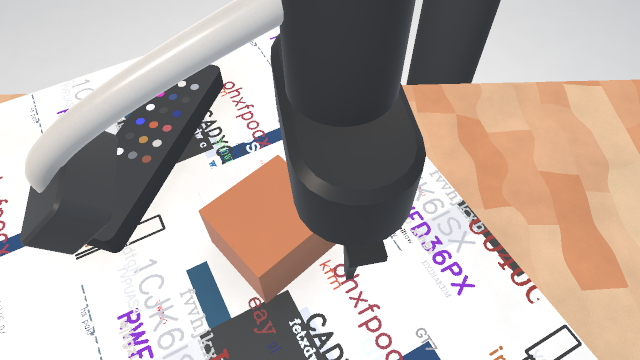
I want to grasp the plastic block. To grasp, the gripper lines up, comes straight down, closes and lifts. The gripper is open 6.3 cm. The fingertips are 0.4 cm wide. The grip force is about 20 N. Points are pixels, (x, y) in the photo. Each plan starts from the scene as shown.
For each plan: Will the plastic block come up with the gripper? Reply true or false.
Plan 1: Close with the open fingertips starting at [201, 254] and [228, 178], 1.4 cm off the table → false
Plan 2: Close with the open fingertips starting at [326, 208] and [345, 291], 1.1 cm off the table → false
